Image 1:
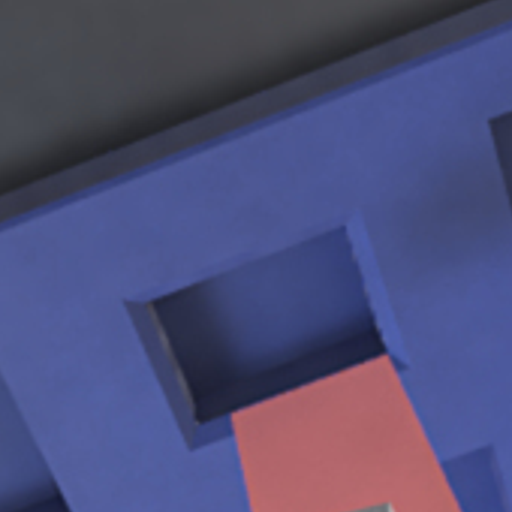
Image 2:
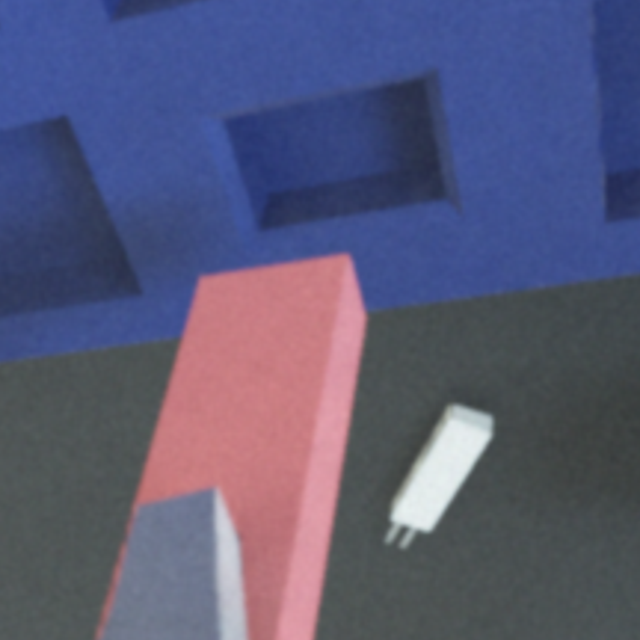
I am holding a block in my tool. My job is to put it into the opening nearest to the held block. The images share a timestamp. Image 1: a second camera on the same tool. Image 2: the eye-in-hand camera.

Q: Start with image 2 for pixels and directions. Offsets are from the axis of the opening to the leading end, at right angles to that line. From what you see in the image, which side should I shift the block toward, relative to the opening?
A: The right
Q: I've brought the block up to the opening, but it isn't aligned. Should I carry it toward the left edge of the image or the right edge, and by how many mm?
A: The right edge, 2.3 mm
